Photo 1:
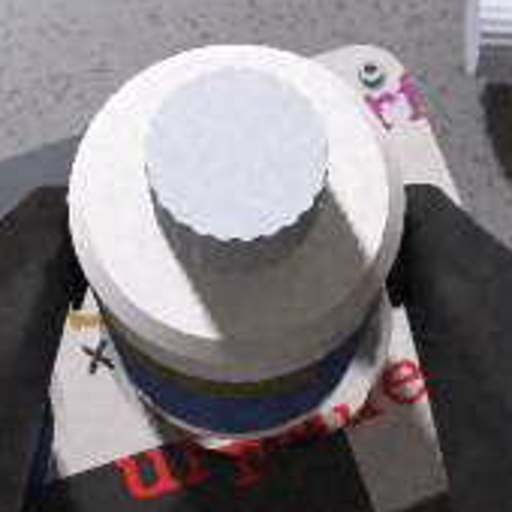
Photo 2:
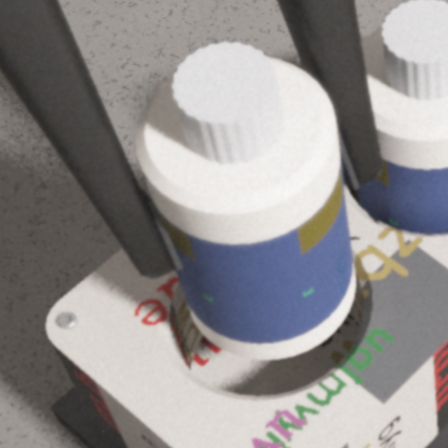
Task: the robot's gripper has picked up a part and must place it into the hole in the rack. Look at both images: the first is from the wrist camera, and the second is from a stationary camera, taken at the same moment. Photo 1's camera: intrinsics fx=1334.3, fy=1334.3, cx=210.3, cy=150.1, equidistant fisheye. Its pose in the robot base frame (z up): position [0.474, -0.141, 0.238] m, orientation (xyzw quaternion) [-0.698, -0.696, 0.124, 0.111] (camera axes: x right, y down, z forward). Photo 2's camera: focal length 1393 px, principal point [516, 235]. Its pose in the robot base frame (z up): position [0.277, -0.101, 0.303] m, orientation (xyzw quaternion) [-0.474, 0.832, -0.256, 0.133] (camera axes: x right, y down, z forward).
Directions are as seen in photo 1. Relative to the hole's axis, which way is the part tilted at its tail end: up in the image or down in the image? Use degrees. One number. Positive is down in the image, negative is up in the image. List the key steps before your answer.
Bottom at [236, 321]
50 mm back along its center line: [236, 218]
If it were straight, that would be at [235, 228]
The difference has a component of 10.8 px up in the image
At about 8.76 px/mm, that's 10.8 / 8.76 = 1.2 mm
Its tail end leans asin(1.2 / 50) = 1° that way, so its bottom points down in the image
Answer: -1

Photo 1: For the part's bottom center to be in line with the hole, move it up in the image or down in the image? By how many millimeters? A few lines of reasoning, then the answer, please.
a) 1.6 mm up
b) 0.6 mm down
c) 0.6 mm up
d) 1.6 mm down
Bottom at [236, 321], hole at [253, 313]
Gap along the axis ≈ 1.7 mm
Pushed straight in, it lands at [236, 324]
Its miss has a component of 10.6 px down in the image
Scale that way ≈ 6.64 px/mm
Offset = 10.6 / 6.64 = 1.6 mm
Answer: a

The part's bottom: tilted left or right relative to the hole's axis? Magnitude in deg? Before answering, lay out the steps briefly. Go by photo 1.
Bottom at [236, 321]
50 mm back along its center line: [236, 218]
If it were straight, that would be at [235, 228]
The difference has a component of 0.7 px right
At about 9.12 px/mm, that's 0.7 / 9.12 = 0.1 mm
Its tail end leans asin(0.1 / 50) = 0° that way
Answer: 0°
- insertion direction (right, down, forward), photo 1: [0.02, 0.33, 0.94]
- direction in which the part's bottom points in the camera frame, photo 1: [0.02, 0.35, 0.94]
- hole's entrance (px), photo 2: [265, 304]
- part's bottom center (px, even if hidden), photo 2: [272, 289]
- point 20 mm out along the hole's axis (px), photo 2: [253, 254]
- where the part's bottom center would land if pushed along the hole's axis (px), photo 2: [273, 294]
